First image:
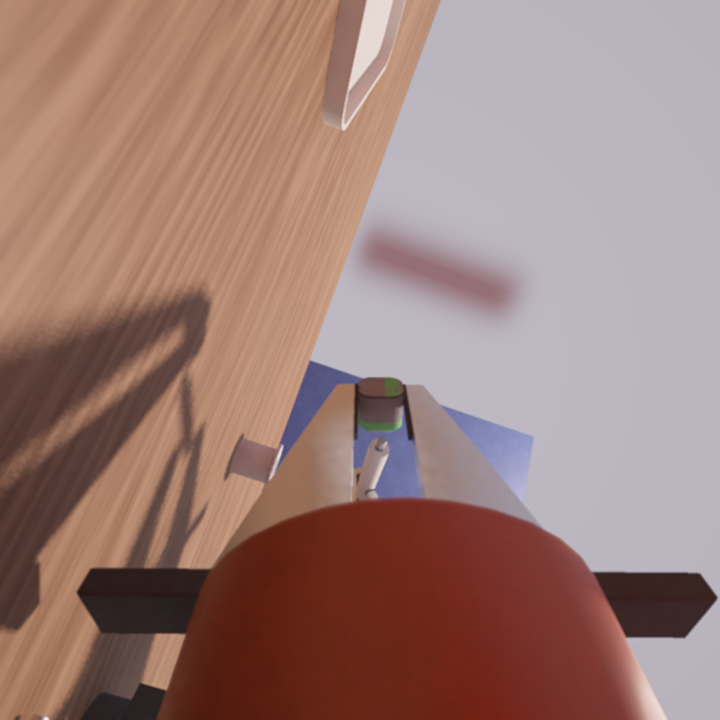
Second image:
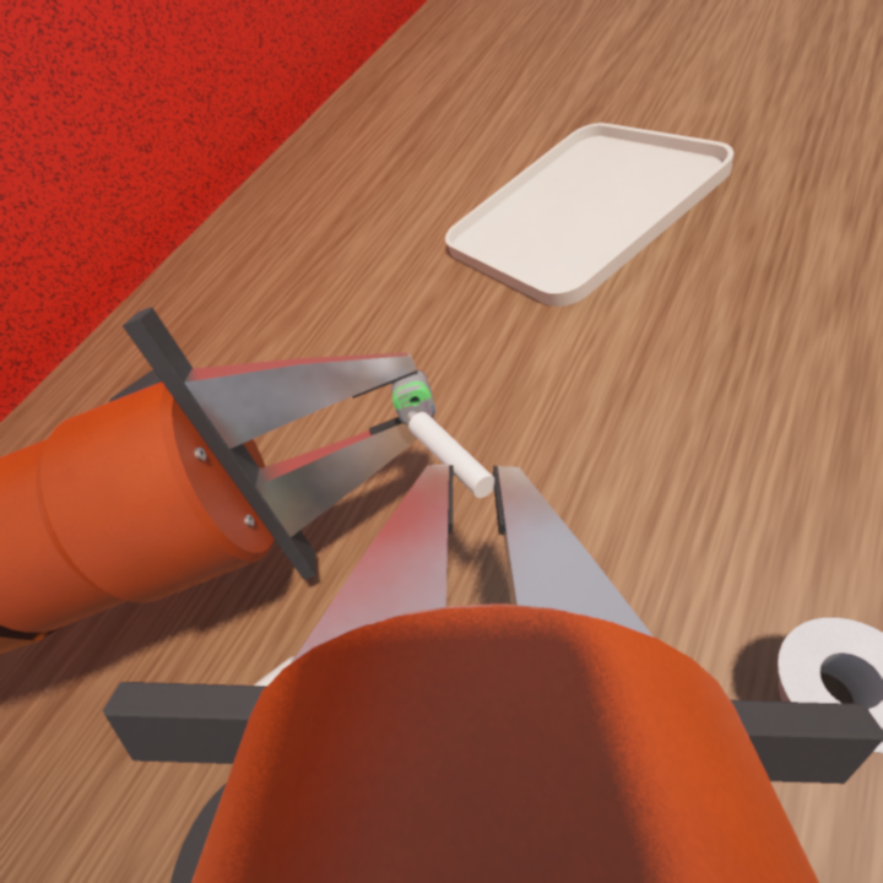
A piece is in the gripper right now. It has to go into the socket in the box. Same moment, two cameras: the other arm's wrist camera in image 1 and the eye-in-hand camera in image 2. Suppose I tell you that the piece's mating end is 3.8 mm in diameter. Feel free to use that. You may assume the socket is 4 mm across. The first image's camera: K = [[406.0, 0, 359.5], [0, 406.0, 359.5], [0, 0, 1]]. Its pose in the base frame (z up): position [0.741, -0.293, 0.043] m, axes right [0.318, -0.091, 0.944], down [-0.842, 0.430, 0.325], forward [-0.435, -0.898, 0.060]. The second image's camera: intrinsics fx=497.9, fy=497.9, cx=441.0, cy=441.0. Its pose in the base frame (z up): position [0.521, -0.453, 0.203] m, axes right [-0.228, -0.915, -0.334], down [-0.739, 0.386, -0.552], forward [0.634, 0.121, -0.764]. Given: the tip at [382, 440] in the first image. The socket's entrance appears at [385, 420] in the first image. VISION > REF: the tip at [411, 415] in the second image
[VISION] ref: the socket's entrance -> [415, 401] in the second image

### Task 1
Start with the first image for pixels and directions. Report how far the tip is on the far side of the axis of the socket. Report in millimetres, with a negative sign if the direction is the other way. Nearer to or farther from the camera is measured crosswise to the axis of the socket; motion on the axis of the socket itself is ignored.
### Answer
-2.4

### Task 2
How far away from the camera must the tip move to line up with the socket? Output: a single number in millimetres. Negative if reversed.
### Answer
2.4

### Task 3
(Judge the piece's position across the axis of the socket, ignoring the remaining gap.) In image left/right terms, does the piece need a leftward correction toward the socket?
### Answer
No

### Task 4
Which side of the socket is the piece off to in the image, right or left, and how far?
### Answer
Left, 1.2 mm

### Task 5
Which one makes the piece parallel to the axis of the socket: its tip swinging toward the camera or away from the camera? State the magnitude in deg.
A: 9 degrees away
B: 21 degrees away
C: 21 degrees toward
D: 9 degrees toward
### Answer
B
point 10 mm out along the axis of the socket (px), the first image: [385, 441]
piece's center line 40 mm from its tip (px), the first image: [366, 484]
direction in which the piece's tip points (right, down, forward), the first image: [0.15, -0.67, -0.73]
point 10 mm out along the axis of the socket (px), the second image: [416, 413]
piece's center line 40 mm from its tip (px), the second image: [469, 471]
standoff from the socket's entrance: 7.6 mm
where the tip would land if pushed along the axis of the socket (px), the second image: [410, 406]
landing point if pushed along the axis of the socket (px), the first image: [382, 424]

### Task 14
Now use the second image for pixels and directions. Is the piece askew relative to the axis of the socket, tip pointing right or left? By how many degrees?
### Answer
left, 23 degrees

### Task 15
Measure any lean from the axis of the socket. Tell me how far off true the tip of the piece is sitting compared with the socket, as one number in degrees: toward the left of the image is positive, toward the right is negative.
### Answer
23°
